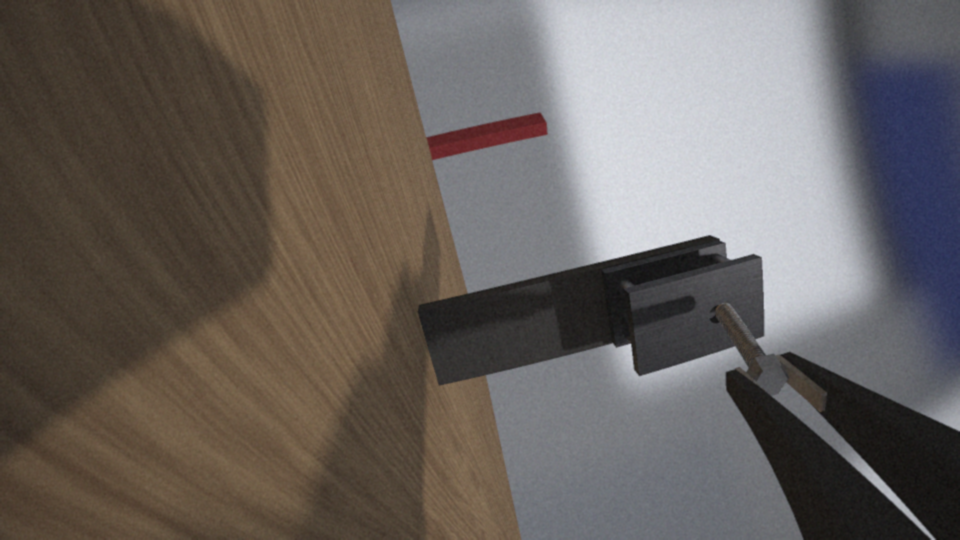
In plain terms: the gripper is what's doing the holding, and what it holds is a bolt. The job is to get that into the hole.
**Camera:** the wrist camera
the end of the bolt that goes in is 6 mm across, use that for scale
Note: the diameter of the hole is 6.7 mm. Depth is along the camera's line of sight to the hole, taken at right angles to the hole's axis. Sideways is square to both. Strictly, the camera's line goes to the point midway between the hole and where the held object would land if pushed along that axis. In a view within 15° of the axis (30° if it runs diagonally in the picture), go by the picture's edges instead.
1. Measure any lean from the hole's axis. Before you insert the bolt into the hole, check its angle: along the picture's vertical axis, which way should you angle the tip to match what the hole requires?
Down

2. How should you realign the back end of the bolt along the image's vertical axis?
Tilt it up

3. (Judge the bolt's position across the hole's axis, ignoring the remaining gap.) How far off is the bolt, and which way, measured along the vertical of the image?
2 mm toward the top

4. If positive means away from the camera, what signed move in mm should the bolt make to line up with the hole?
+6 mm

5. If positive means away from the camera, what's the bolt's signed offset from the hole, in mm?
-6 mm

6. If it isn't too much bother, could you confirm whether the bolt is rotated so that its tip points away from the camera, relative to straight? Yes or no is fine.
Yes
